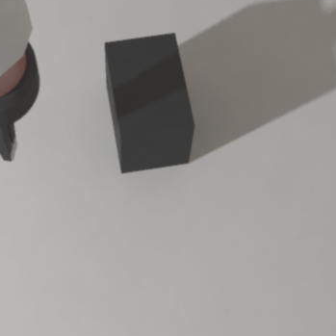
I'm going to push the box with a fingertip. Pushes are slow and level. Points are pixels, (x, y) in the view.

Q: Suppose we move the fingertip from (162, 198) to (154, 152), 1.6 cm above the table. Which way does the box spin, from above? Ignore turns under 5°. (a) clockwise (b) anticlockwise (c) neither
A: c
